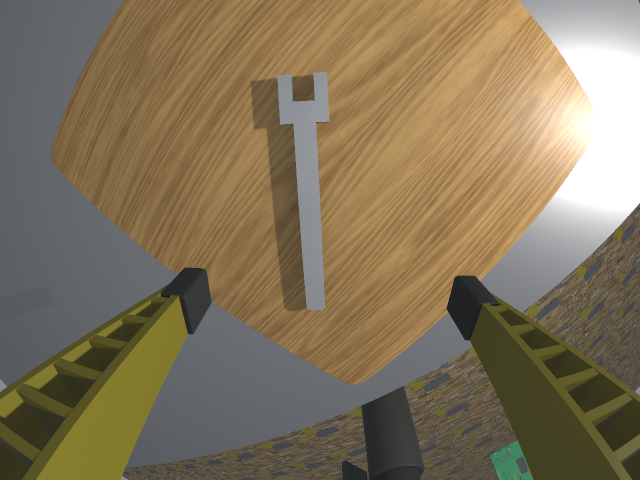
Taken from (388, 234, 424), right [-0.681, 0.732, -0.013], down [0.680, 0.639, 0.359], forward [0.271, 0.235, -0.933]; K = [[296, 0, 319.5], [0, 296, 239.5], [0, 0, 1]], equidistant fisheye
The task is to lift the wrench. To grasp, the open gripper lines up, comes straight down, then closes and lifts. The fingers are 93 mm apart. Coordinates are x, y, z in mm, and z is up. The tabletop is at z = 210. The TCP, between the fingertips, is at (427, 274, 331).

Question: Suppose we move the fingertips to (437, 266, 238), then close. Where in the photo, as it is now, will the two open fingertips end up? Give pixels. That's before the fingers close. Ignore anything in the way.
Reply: (241, 219) and (379, 223)

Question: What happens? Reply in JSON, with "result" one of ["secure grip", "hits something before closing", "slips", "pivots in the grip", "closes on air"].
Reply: {"result": "closes on air"}

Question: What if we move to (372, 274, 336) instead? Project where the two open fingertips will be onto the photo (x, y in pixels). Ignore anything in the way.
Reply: (305, 179) and (553, 199)

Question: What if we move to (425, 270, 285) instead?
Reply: (236, 233) and (416, 239)

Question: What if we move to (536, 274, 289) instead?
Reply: (155, 349) and (284, 365)

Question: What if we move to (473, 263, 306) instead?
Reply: (167, 301) and (344, 313)

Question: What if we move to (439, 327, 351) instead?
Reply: (289, 406) and (498, 393)

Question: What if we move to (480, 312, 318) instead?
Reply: (226, 376) and (399, 382)

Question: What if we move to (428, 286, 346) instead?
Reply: (221, 329) and (476, 332)

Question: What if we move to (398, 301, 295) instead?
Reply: (314, 244) and (491, 249)
